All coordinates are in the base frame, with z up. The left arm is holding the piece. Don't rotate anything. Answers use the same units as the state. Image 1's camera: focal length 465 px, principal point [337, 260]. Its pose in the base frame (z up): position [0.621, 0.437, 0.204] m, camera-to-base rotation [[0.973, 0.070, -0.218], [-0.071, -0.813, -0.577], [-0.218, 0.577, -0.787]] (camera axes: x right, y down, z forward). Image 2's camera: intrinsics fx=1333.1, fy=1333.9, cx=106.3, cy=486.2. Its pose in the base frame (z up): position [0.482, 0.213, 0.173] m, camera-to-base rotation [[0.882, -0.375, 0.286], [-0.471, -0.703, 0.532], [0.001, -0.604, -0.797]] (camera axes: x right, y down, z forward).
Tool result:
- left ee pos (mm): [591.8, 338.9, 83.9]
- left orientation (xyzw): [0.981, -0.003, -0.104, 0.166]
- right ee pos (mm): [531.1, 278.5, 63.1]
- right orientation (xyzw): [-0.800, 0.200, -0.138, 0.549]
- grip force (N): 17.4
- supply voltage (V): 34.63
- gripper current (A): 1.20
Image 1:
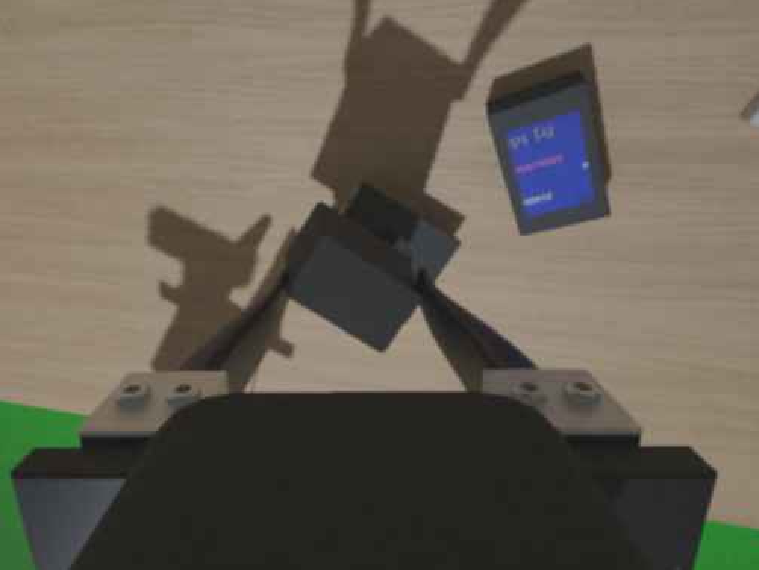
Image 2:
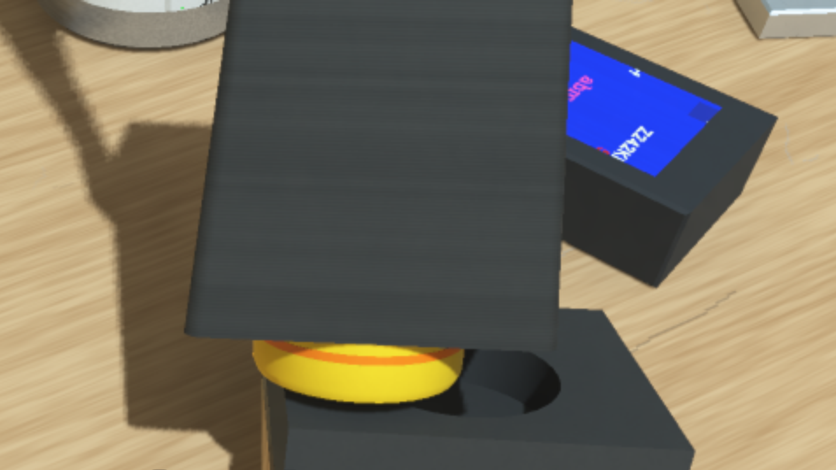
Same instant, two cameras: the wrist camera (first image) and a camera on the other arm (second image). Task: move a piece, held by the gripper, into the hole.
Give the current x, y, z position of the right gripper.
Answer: [531.1, 278.5, 63.1]
